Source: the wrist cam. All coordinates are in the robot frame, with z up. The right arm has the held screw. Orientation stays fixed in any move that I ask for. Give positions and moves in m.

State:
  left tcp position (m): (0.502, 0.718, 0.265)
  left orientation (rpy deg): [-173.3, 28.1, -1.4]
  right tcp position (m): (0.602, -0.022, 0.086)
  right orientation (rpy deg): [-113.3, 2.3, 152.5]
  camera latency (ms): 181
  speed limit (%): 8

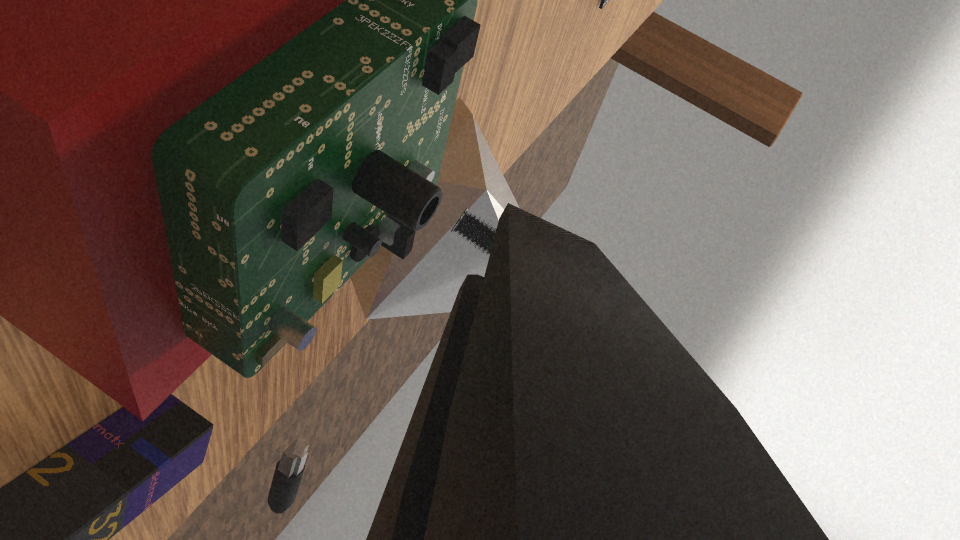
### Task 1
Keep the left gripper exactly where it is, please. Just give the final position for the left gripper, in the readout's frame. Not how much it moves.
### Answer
(0.502, 0.718, 0.265)
